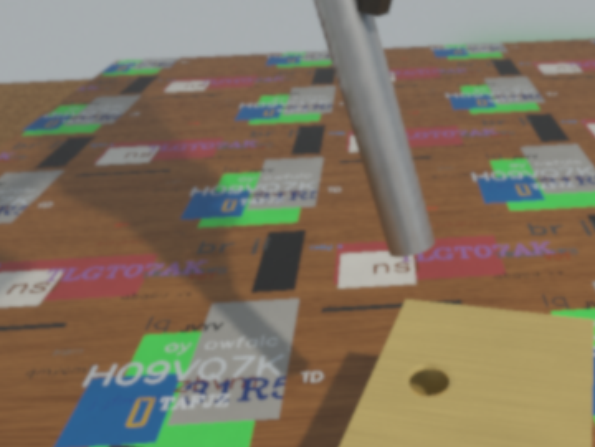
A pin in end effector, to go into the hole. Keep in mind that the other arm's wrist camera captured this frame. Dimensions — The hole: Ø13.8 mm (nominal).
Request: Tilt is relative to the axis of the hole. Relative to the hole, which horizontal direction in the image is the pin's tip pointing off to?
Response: Right
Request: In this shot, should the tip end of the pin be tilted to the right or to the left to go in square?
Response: It should be tilted to the left.
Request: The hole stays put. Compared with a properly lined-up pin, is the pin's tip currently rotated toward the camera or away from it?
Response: The tip is rotated 10° toward the camera.
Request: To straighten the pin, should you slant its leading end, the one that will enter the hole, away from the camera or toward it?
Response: away
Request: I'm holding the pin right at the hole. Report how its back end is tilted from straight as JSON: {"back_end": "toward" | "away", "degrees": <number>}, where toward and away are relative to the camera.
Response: {"back_end": "away", "degrees": 10}
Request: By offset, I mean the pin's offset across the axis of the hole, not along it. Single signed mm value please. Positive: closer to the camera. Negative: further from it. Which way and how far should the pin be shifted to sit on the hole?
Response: -4.8
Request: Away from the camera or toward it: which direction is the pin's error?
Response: Toward the camera.
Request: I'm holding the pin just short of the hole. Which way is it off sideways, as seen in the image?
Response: Left.
